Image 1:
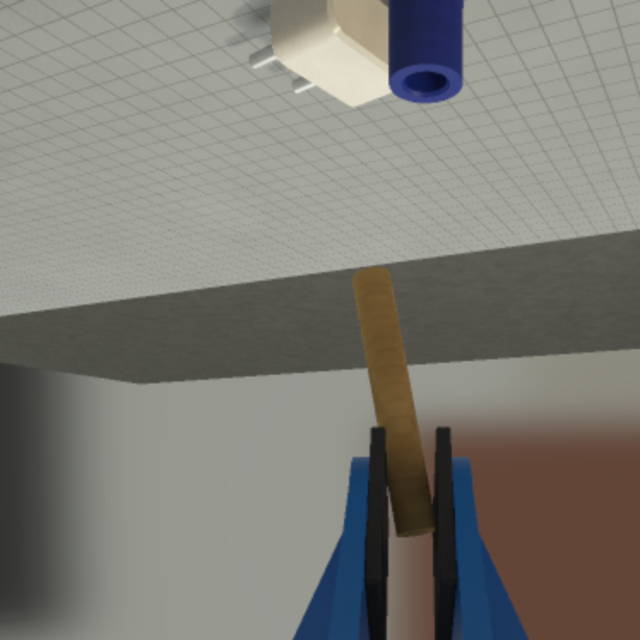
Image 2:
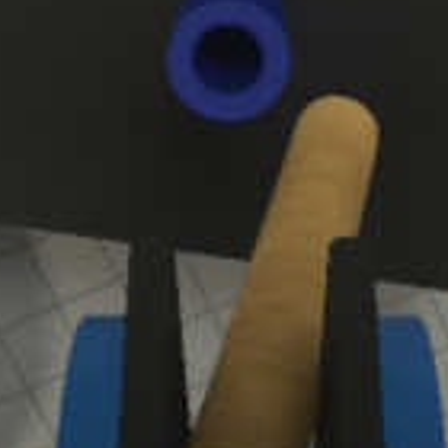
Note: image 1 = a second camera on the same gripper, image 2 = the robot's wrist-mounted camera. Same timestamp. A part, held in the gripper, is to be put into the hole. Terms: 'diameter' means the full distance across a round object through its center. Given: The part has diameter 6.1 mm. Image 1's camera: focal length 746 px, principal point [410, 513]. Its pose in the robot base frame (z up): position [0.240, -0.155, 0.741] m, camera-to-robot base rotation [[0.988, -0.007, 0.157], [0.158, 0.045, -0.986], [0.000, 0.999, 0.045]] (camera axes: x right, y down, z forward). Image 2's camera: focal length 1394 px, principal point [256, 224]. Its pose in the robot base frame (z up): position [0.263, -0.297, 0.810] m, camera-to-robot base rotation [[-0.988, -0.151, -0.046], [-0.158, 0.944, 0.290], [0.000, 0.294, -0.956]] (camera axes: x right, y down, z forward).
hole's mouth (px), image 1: [425, 84]
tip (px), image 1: [371, 277]
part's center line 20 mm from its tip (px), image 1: [392, 395]
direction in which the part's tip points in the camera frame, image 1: [-0.17, -0.97, 0.18]
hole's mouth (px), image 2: [228, 60]
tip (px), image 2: [337, 134]
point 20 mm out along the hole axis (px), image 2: [224, 105]
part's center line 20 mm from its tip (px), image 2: [297, 274]
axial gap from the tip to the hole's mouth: 30 mm
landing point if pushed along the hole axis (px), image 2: [319, 61]
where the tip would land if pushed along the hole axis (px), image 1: [370, 84]

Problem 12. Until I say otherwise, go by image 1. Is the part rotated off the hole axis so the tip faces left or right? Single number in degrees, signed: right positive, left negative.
-9.7

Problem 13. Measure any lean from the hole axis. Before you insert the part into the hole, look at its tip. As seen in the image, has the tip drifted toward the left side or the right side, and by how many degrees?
The left side, 9.7 degrees

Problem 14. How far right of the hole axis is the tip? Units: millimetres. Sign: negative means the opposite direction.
-9

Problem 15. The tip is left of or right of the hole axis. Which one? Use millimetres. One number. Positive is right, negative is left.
-9

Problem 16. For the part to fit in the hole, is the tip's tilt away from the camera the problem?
Yes

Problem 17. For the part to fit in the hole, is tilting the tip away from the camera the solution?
No

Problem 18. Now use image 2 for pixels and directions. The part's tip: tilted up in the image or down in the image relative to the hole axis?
up

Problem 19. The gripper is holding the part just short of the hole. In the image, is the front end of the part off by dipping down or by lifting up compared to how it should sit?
up
